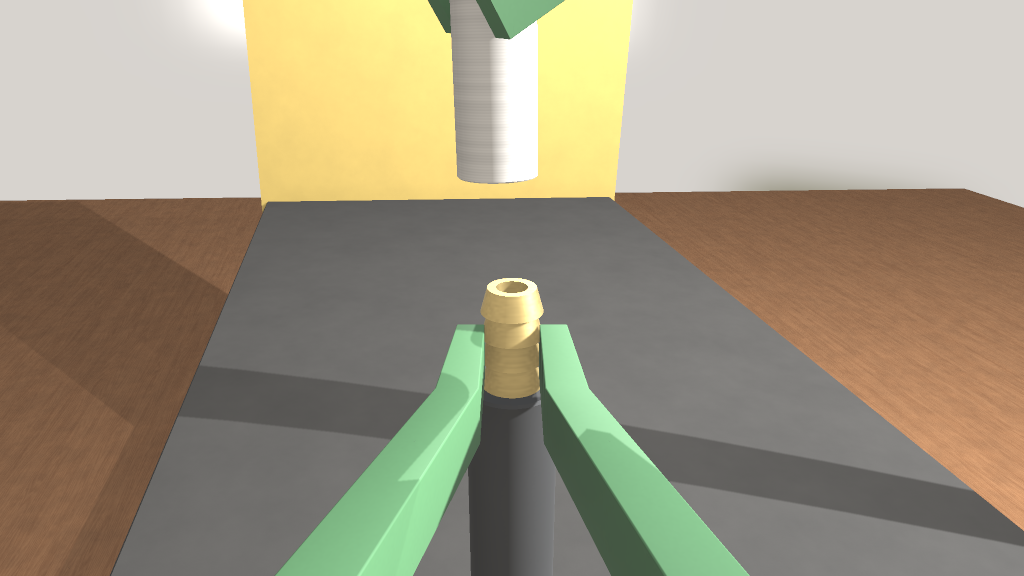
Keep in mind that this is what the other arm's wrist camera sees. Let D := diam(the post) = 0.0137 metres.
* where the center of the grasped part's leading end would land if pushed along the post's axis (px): (498,279)
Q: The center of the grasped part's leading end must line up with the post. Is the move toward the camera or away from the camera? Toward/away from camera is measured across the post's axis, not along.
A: toward
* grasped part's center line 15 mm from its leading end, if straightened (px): (497,101)
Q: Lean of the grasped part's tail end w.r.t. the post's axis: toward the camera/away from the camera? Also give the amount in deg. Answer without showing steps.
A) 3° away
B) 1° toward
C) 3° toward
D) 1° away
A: A
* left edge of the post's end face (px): (487,287)
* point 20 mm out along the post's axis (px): (512,195)
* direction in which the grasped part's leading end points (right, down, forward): [0.02, 0.94, 0.33]
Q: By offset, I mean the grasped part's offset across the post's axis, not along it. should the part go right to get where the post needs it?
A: yes
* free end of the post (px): (512,287)
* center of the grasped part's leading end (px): (497,176)
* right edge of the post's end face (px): (536,286)
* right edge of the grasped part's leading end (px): (537,175)
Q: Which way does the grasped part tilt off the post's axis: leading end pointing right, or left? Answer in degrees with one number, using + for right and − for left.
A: +1
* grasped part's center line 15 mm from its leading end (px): (495,101)
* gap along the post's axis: 22.8 mm
